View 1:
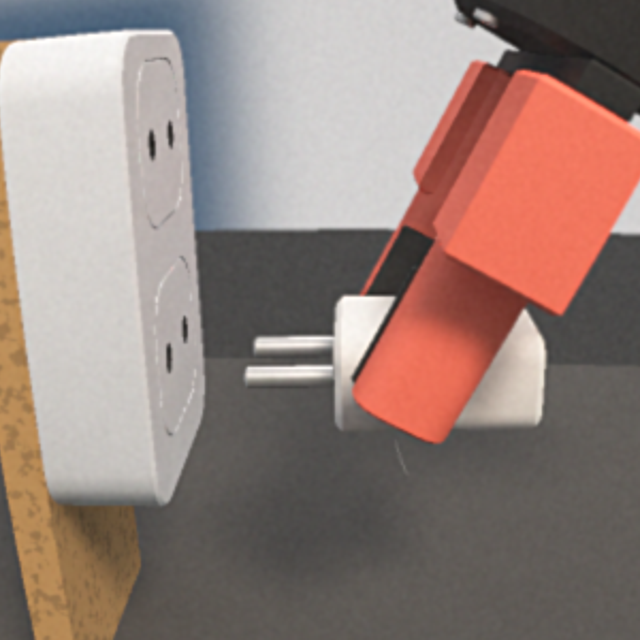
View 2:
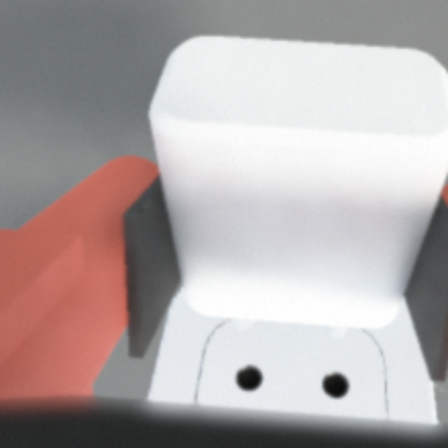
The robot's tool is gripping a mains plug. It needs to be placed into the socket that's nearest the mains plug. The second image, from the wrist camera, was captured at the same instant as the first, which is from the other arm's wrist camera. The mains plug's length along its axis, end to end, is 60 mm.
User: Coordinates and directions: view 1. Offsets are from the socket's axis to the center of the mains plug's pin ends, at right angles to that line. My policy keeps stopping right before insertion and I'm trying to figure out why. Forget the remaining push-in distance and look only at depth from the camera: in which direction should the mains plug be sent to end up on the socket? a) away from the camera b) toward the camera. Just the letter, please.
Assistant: b
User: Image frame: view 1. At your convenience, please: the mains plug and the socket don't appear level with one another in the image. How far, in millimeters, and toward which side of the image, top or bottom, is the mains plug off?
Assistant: Toward the bottom, 4 mm
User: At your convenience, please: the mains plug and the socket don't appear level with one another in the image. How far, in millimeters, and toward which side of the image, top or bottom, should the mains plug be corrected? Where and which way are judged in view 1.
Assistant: Toward the top, 4 mm
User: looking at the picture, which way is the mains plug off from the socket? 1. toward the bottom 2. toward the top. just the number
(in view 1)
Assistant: 1
